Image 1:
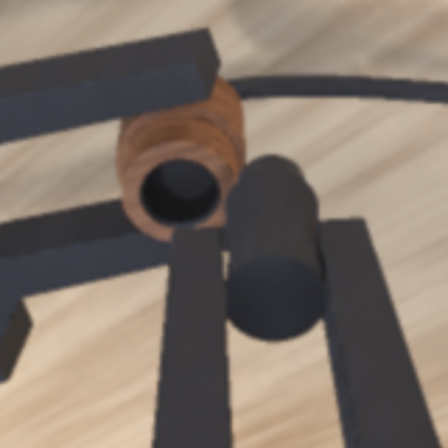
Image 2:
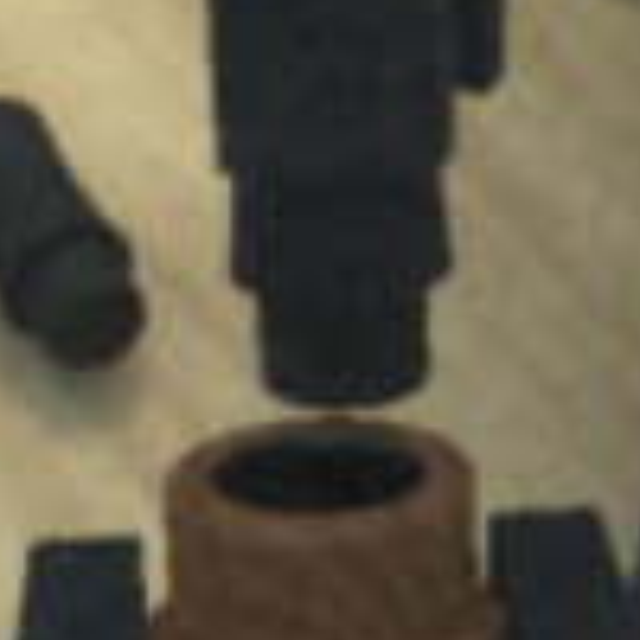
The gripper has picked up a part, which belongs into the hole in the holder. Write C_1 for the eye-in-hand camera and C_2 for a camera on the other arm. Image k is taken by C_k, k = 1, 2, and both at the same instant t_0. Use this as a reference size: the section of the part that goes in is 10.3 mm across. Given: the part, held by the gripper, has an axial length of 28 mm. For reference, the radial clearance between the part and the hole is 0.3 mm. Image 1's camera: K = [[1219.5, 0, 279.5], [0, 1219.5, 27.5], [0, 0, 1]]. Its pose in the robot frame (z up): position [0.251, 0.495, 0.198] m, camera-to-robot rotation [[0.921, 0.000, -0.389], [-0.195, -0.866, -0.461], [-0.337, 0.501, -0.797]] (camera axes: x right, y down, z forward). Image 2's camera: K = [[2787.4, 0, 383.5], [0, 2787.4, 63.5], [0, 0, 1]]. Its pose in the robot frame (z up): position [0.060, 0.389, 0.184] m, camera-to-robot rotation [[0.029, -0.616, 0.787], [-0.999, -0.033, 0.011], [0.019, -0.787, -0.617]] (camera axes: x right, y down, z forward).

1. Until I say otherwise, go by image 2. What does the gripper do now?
Move the part 1.7 mm to the left and 13.5 mm nearer to the camera. Then guide it straight in.
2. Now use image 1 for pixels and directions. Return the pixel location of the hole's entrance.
(180, 194)
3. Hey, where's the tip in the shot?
(271, 182)
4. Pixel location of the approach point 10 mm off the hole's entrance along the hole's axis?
(178, 231)
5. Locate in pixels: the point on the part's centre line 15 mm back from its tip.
(272, 240)
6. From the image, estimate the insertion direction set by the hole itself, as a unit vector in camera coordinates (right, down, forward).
[-0.05, -0.40, 0.91]
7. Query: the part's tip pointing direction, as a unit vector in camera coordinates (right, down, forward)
[-0.02, -0.41, 0.91]
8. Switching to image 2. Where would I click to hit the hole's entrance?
(319, 471)
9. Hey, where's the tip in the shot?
(345, 379)
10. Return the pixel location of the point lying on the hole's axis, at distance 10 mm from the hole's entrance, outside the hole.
(312, 299)
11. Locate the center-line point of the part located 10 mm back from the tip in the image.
(338, 221)
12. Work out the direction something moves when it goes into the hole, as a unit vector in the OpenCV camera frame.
[0.03, 0.97, 0.24]
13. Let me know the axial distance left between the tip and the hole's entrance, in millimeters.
0.3
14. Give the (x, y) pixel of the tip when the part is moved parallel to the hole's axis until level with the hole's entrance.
(345, 384)
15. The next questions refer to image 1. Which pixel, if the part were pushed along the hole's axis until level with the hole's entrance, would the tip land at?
(271, 181)
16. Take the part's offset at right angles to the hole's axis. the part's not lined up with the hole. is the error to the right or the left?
to the right
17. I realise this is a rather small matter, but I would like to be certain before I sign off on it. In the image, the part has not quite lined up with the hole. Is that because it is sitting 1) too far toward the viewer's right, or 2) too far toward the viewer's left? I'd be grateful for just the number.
1
